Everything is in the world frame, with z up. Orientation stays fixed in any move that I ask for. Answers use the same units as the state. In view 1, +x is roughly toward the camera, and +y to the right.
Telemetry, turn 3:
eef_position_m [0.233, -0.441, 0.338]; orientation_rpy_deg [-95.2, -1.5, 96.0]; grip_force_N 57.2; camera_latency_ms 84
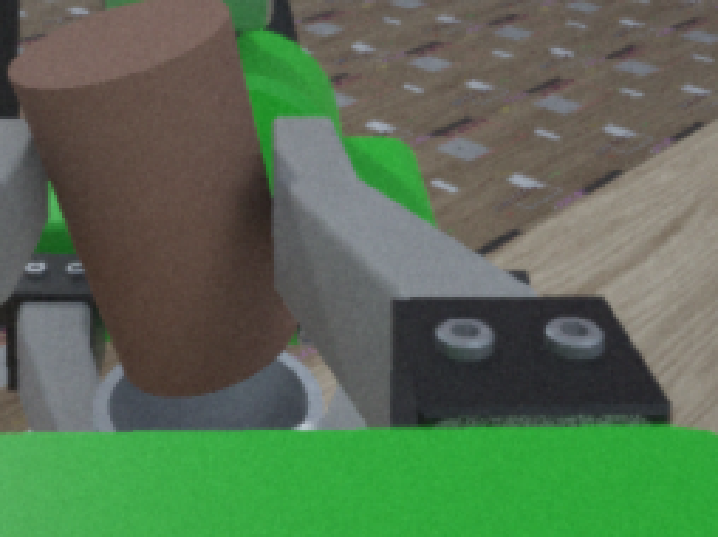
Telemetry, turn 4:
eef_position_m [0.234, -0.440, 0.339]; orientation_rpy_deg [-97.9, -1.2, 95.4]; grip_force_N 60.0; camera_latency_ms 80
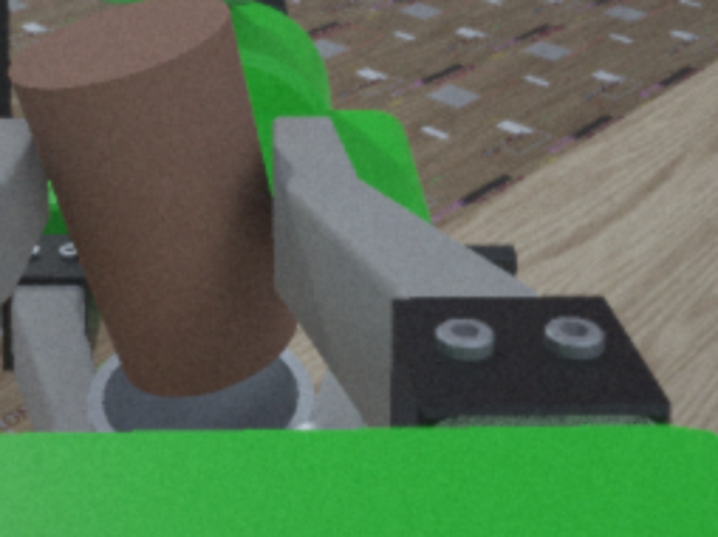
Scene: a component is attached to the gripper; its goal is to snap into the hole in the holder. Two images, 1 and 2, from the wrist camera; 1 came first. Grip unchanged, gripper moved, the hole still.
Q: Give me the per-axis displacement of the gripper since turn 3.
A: [0.001, 0.001, 0.001]

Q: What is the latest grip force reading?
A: 60.0 N

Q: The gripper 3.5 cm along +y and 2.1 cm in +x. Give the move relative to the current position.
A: [0.021, 0.035, 0.000]
